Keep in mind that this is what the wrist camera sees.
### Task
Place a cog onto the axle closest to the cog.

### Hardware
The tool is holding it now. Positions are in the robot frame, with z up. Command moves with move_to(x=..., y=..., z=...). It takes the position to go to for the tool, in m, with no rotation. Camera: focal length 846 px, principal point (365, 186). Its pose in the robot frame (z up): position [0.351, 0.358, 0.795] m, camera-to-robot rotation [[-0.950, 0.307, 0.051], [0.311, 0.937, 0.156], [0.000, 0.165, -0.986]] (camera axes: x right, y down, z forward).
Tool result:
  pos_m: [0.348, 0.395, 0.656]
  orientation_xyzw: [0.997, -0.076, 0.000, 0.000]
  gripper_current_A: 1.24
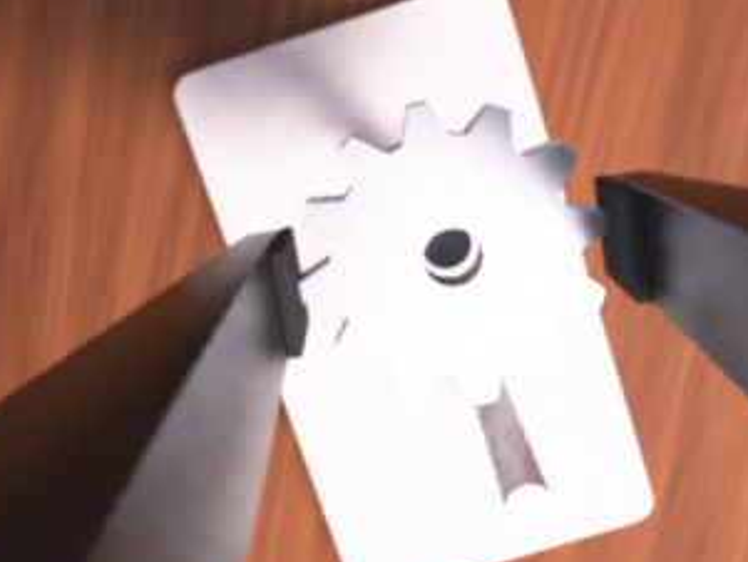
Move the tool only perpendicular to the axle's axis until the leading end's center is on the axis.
move_to(x=0.348, y=0.396, z=0.656)
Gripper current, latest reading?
1.24 A
